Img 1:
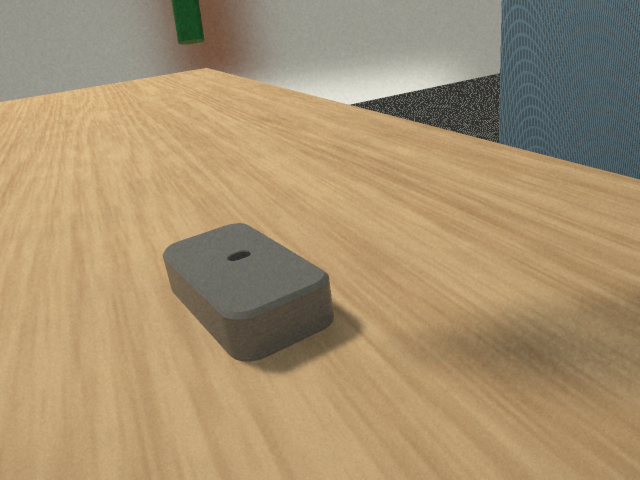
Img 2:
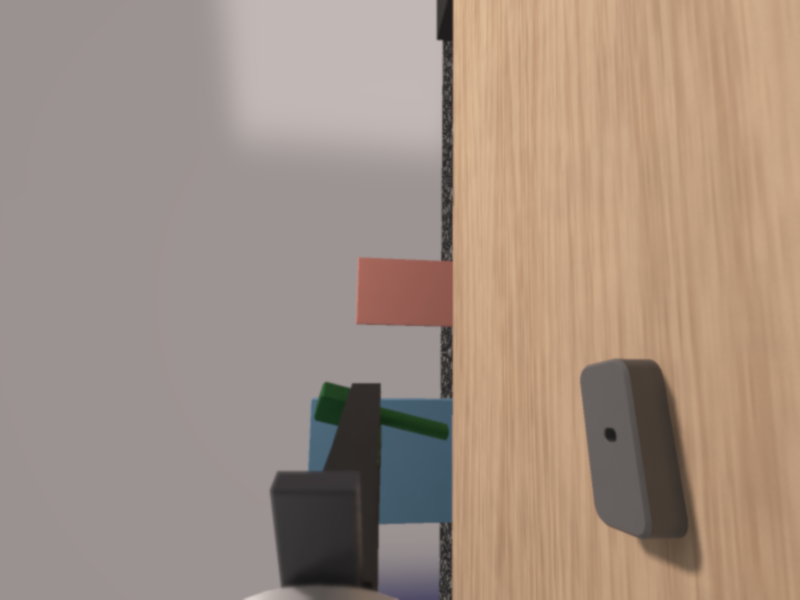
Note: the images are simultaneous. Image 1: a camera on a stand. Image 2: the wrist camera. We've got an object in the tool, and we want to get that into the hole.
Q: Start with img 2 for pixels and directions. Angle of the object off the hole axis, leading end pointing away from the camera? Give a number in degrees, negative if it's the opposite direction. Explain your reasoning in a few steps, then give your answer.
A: If it were straight, the object would be seen about 77° from end-on
It's seen about 69° from end-on
Its back end leans 77 - 69 = 8° nearer to the camera, so its leading end points further from the camera
Final answer: +8
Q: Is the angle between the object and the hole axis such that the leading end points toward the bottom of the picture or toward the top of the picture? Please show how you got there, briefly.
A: Leading end at (445, 432)
50 mm back along its center line: (349, 407)
If it were straight, that would be at (344, 432)
The difference has a component of 24.1 px toward the top of the picture
At about 2.16 px/mm, that's 24.1 / 2.16 = 11.2 mm
Its back end leans asin(11.2 / 50) = 13° that way, so its leading end points toward the bottom of the picture
Final answer: down
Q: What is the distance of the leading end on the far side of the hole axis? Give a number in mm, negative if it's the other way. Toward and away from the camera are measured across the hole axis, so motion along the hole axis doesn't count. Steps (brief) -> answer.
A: Img 2: leading end at (445, 432), hole at (609, 435)
Img 1: leading end at (191, 41), hole at (239, 255)
Let g be the gap along the axis, d the offset away from img 2's camera, and s the offset downward in img 2
s ≈ -1.8 mm
In img 2 it looks 73.6 mm out along the axis: 0.85 g + 0.53 d = 73.6
In img 1 it looks -1.7 mm across the axis (right is positive): -0.92 d + 0.38 s = -1.7
Solving: g = 85.9 mm, d = 1.1 mm
Final answer: +1.1
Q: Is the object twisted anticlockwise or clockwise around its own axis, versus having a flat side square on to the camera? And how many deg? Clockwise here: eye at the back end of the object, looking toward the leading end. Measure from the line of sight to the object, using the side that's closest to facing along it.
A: 31° clockwise
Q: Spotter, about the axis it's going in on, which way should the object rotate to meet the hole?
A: Counterclockwise
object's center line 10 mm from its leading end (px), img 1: (187, 12)
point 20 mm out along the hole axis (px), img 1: (230, 212)
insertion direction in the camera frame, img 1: [0.12, 0.90, 0.41]
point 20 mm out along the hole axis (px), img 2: (573, 435)
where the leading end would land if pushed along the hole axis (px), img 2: (608, 431)
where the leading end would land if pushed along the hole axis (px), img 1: (235, 254)
